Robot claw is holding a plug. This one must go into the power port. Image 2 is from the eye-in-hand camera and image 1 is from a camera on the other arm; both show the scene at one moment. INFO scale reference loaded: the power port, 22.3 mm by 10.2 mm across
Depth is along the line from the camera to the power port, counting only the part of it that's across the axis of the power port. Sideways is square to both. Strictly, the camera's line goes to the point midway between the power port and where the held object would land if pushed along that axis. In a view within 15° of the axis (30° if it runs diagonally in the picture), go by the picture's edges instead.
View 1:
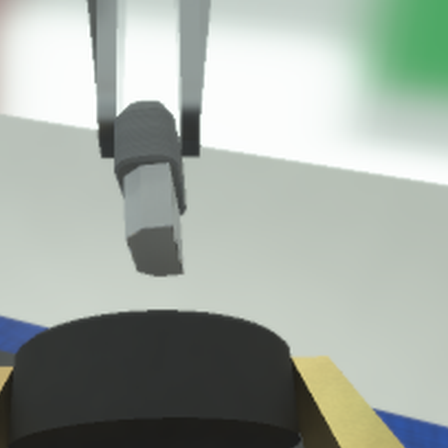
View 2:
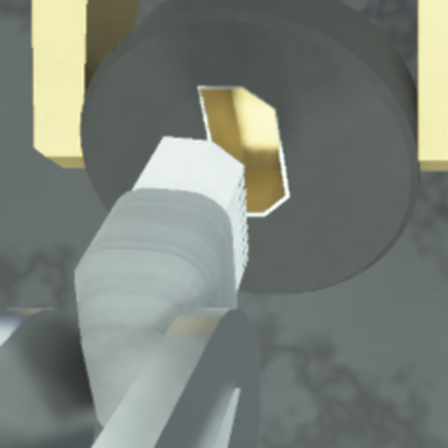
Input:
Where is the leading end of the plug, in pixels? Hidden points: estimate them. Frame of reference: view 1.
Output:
(155, 254)
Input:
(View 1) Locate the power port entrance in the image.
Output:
(155, 350)
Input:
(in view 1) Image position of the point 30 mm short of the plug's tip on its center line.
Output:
(149, 133)
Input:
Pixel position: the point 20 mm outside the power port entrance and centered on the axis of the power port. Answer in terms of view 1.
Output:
(153, 255)
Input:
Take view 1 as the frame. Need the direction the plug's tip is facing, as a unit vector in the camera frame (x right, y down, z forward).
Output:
[0.05, 0.88, -0.47]
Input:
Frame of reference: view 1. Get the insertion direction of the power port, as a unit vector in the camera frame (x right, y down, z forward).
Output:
[0.03, 0.89, -0.45]
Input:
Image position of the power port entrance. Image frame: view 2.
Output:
(247, 154)
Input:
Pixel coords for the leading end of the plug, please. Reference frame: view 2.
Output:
(209, 209)
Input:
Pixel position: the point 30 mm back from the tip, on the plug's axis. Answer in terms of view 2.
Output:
(141, 366)
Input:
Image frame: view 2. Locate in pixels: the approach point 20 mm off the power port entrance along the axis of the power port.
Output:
(213, 224)
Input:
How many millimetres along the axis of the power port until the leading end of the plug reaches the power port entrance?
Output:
19.2 mm
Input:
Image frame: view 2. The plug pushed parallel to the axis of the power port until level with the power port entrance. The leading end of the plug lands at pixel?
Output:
(242, 142)
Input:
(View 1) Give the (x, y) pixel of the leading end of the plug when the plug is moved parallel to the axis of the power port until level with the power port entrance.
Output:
(157, 347)
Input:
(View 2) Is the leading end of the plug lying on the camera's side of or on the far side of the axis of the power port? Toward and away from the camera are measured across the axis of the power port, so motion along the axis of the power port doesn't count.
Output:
Camera's side
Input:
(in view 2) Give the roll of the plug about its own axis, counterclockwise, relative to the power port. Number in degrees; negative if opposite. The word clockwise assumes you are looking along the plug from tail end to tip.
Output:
-6
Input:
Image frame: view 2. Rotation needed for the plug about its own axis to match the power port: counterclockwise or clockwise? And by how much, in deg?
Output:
Counterclockwise, 6°
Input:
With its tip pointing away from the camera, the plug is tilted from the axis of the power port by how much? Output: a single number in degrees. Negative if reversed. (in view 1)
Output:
-1
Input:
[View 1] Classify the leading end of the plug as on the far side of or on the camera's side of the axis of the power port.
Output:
Camera's side
